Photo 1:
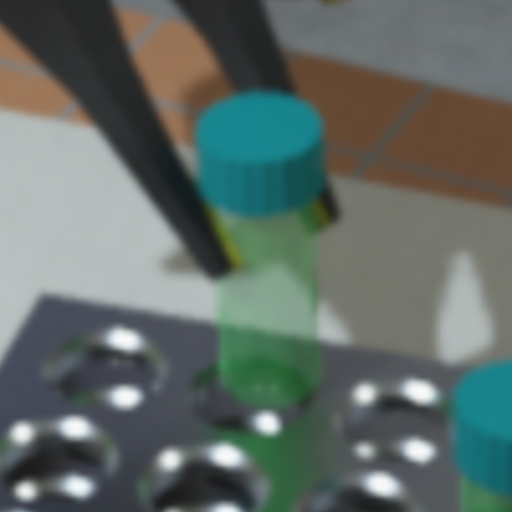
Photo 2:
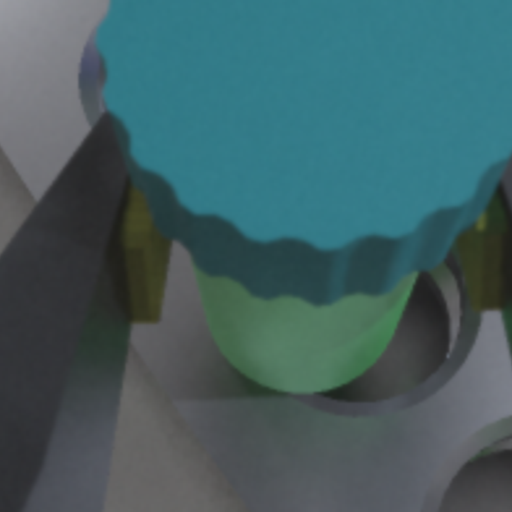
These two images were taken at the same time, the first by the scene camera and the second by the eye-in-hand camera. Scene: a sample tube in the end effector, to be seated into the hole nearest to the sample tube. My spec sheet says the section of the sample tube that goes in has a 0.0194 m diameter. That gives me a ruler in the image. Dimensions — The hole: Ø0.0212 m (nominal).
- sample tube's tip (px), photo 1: (271, 380)
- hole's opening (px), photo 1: (249, 394)
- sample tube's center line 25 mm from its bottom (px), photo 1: (266, 279)
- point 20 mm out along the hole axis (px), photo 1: (247, 312)
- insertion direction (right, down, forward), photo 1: [0.04, 0.87, 0.50]
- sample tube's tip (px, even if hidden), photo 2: (302, 298)
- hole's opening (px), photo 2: (360, 295)
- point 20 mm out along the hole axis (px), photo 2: (366, 239)
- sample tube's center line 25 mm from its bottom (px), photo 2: (307, 226)
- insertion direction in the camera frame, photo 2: [0.02, 0.39, 0.92]
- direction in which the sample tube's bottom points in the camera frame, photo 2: [-0.01, 0.39, 0.92]
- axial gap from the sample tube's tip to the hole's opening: 0.5 mm
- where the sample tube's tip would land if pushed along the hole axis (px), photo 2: (302, 299)
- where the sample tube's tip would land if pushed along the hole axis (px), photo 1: (271, 382)
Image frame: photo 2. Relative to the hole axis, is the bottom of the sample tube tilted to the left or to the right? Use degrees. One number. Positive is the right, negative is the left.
-2
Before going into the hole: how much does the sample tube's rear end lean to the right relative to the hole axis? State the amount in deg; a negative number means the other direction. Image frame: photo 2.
2
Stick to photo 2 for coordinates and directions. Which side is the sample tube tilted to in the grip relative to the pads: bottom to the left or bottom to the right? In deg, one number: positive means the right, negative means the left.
-2
